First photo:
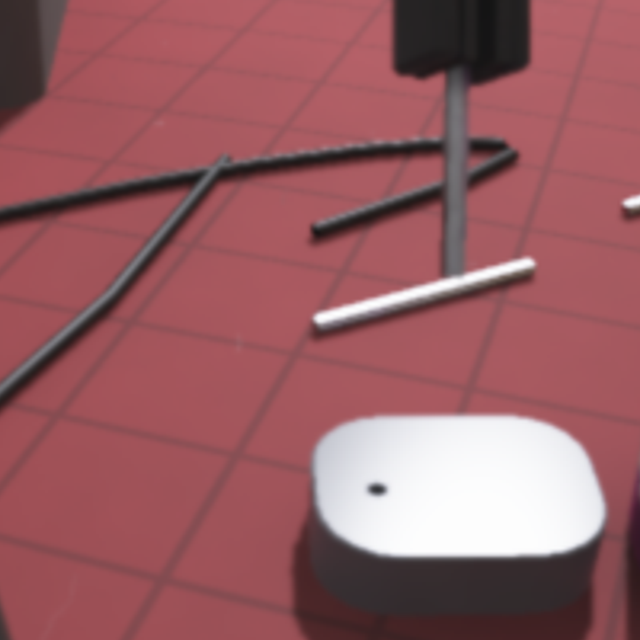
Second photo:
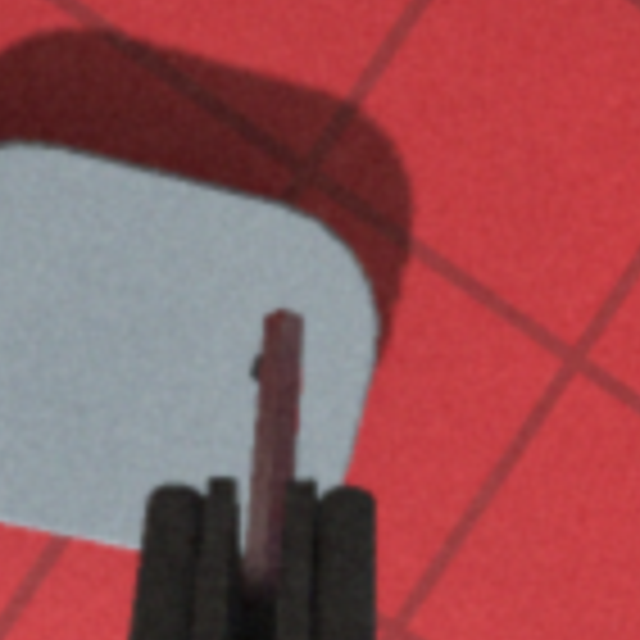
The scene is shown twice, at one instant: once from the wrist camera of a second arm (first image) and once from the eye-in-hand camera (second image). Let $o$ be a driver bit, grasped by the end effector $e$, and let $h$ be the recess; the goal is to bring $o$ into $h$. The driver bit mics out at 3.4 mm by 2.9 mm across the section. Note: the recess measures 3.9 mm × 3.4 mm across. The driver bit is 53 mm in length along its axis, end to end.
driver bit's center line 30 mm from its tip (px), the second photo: (264, 600)
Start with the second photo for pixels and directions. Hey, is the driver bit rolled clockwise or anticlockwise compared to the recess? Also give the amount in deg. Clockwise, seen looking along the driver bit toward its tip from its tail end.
Hard to tell from this view: somewhere between 4° clockwise and 26° anticlockwise. I'd look again from closer, or from another side.
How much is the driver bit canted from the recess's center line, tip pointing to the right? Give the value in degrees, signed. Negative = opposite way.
11
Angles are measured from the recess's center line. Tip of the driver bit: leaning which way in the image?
Right
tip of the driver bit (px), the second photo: (284, 324)
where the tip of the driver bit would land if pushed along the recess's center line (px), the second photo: (216, 285)
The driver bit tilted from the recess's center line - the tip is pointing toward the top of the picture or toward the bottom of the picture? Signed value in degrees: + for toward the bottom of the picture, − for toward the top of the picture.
-31
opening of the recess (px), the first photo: (377, 489)
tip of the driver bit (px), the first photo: (452, 279)
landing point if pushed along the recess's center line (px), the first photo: (425, 516)
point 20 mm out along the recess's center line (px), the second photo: (304, 395)
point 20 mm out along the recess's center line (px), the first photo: (387, 379)
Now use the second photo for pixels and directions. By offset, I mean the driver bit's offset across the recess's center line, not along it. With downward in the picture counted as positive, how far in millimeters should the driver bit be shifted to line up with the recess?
+8.0 mm
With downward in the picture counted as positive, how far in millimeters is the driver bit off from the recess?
-8.0 mm
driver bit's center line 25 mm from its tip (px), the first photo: (456, 92)
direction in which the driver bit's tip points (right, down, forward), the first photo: [-0.05, 1.00, 0.02]
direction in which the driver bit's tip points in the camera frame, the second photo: [-0.06, -0.66, 0.75]
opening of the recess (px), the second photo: (269, 370)
